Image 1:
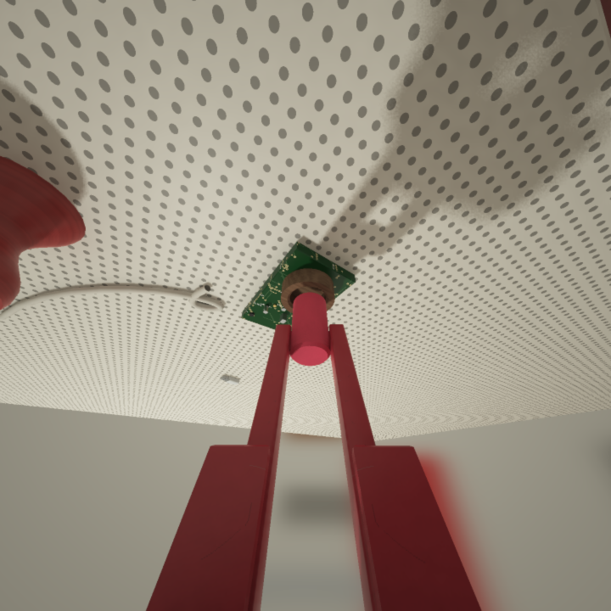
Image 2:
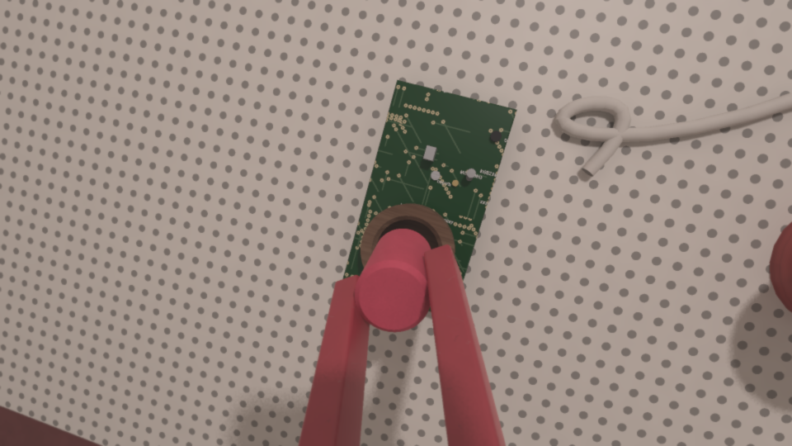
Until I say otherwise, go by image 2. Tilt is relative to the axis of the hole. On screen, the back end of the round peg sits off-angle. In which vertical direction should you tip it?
Up
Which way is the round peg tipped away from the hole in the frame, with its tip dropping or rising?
rising
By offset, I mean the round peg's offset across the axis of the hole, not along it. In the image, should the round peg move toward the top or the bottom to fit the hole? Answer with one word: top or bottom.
top
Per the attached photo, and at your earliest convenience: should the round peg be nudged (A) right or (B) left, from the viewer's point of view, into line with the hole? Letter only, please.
A
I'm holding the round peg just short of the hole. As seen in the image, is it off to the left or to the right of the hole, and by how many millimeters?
To the left, 1 mm
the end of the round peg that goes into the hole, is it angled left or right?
left
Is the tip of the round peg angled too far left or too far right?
Too far left
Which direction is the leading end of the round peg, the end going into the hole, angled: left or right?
left
